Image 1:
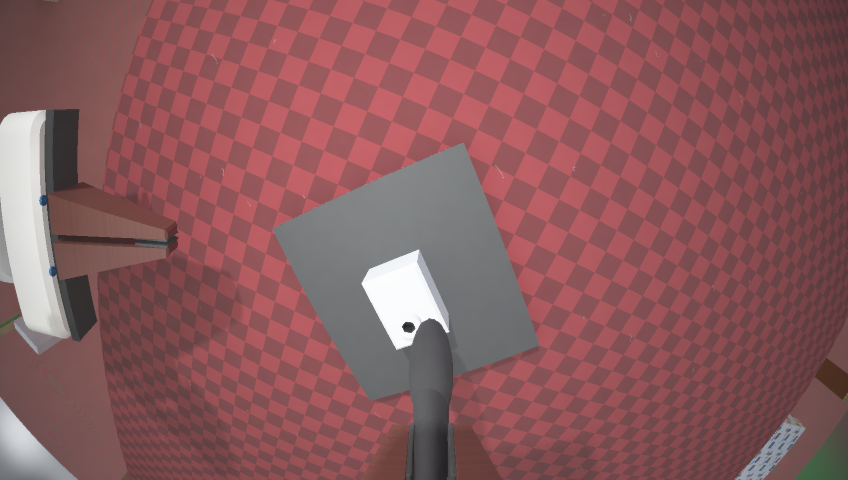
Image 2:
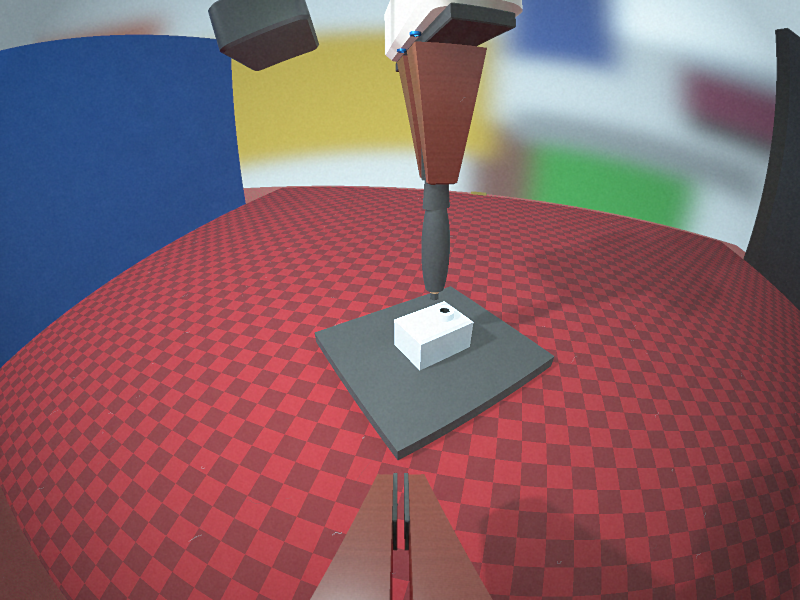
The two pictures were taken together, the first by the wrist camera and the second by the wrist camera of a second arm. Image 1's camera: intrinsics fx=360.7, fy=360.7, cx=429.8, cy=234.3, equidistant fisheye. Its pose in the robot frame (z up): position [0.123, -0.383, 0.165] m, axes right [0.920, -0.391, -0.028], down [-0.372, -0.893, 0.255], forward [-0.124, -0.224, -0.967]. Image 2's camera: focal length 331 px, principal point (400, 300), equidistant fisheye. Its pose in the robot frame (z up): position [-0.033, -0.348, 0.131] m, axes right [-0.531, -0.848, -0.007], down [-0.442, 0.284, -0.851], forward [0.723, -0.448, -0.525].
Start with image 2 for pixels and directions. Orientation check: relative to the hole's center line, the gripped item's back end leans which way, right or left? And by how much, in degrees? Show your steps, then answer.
Tip at (434, 298)
50 mm back along its center line: (436, 211)
If it were straight, that would be at (438, 212)
The difference has a component of 2.0 px left
At about 2.0 px/mm, that's 2.0 / 2.0 = 1.0 mm
Its back end leans asin(1.0 / 50) = 1° that way, so its tip points right
Final answer: left, 1°
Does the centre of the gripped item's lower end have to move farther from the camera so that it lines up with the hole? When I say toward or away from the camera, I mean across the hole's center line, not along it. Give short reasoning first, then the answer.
Image 2: tip at (434, 298), hole at (444, 310)
Image 1: tip at (430, 323), hole at (408, 327)
Let g be the gap along the axis, d the offset away from image 2's camera, and s the offset to the right in image 2
s ≈ -6.2 mm
In image 2 it looks 6.4 mm out along the axis: 0.84 g + 0.55 d + 0.01 s = 6.4
In image 1 it looks 8.7 mm across the axis (right is positive): 0.99 d - 0.13 s = 8.7
Solving: g = 2.5 mm, d = 8.0 mm
Final answer: no
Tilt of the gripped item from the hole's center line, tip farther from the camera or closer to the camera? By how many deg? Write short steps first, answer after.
If it were straight, the gripped item would be seen about 59° from end-on
It's seen about 60° from end-on
Its back end leans 60 - 59 = 1° farther from the camera, so its tip points closer to the camera
Final answer: closer, 1°
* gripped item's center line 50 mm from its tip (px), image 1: (431, 402)
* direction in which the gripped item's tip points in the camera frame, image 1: [0.00, -0.24, 0.97]
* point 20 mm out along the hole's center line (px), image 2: (447, 278)
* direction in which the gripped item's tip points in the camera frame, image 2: [0.02, 0.86, 0.50]
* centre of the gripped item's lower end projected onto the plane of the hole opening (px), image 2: (434, 301)
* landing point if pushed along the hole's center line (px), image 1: (430, 320)
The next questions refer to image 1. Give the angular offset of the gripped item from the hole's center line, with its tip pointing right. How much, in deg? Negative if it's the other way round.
-1
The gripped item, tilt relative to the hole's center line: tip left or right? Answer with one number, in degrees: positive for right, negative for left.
-1
